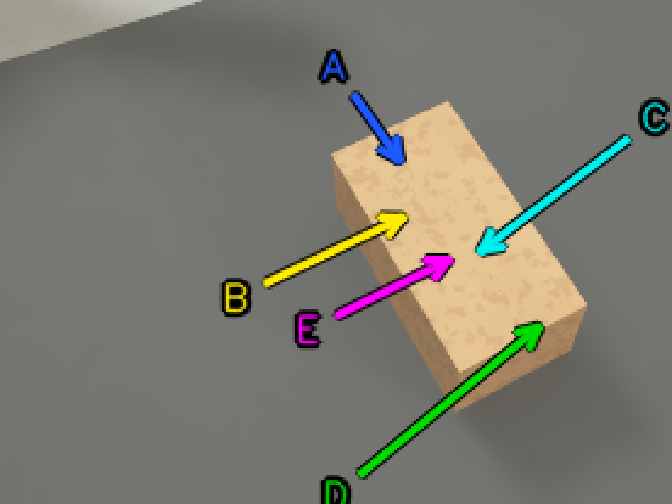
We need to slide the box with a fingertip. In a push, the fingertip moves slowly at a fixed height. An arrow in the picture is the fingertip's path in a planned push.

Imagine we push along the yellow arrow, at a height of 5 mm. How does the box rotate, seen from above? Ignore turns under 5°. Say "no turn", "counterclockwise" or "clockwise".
clockwise

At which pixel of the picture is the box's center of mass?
[451, 252]

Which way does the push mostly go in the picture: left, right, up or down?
right

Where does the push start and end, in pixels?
From [266, 282] to [402, 217]
